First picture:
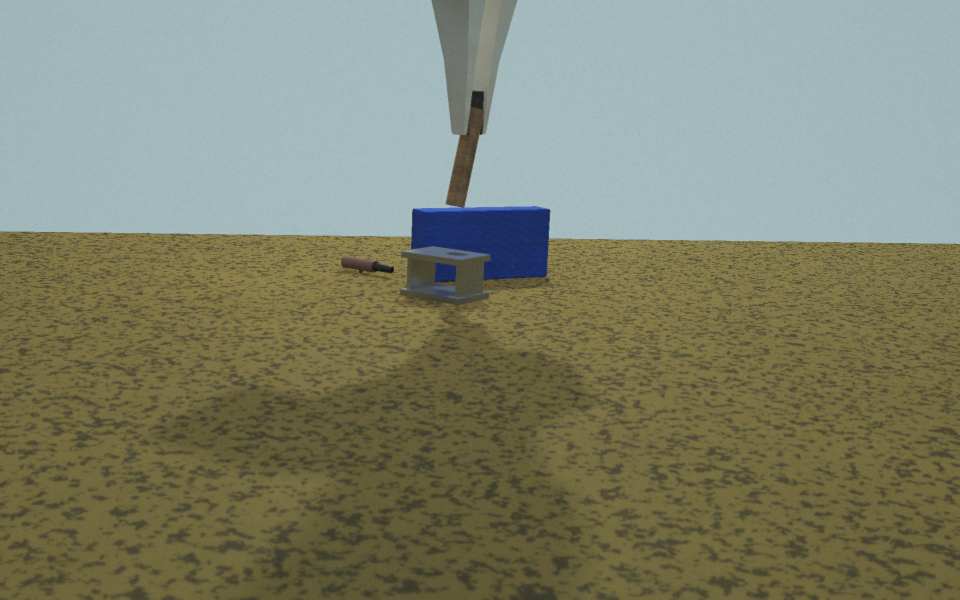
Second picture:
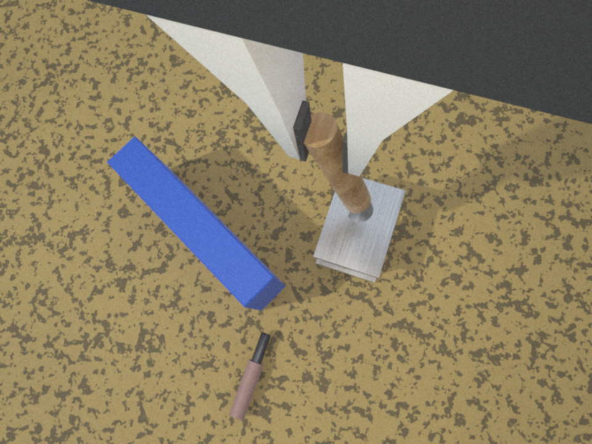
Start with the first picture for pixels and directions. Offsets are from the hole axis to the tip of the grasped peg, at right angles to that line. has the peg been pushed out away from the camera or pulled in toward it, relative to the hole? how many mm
pushed out away from the camera, 3.3 mm
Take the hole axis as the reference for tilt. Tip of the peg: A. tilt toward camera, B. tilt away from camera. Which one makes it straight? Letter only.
B
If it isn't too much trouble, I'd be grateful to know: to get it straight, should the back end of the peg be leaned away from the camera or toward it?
Toward
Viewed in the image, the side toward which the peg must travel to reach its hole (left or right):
Right
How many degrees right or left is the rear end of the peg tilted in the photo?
10° right.
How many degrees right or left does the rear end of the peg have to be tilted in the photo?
10° left.
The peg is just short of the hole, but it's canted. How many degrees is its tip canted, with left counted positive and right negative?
+10°
